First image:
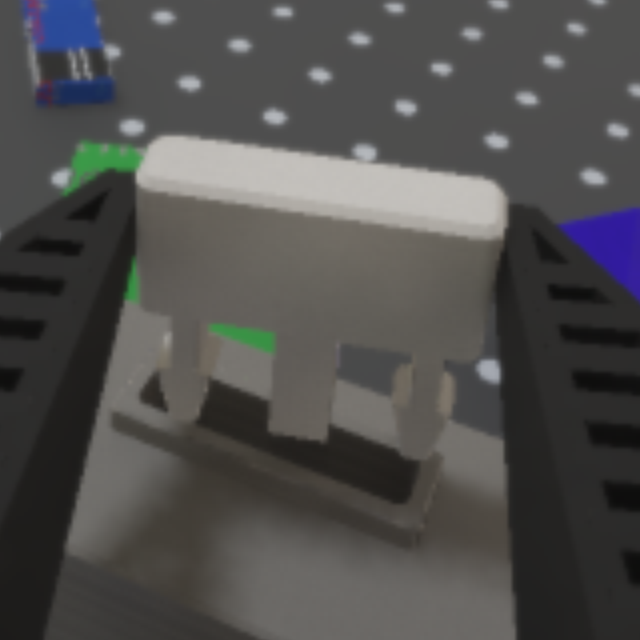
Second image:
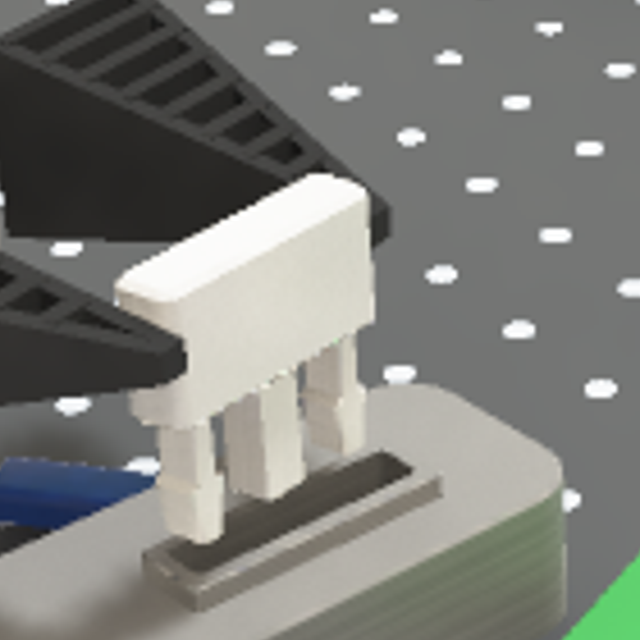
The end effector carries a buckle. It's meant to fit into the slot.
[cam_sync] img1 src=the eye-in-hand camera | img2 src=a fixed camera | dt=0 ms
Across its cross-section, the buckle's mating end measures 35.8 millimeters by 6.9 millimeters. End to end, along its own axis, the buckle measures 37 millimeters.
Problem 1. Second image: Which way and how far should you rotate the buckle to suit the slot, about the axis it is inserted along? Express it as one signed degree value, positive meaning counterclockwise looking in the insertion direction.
-12.5°
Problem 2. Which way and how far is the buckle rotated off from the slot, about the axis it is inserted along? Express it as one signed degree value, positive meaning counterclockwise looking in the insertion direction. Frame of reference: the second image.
+12.5°
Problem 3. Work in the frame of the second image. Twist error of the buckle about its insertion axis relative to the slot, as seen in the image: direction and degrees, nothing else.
counterclockwise 12.5°
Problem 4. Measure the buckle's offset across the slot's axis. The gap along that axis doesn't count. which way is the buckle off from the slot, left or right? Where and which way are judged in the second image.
left
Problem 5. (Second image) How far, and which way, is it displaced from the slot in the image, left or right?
3 mm left
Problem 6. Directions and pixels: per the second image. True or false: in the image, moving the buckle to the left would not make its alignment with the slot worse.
False
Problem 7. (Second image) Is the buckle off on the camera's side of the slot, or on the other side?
the camera's side
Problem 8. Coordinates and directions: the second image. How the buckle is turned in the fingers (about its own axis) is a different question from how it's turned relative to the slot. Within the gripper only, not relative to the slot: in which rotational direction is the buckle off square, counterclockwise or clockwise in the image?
Clockwise
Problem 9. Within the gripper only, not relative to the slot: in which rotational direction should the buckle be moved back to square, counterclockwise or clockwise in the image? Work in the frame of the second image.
Counterclockwise
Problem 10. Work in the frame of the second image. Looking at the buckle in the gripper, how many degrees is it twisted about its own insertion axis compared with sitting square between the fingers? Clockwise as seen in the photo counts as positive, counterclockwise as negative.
4.9°
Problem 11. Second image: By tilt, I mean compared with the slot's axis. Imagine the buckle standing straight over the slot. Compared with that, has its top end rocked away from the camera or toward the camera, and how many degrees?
Away from the camera, 3.6 degrees.
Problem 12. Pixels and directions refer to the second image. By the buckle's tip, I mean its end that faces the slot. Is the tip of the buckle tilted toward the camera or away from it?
toward
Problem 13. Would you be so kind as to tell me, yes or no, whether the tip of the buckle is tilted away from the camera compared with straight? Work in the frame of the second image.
No
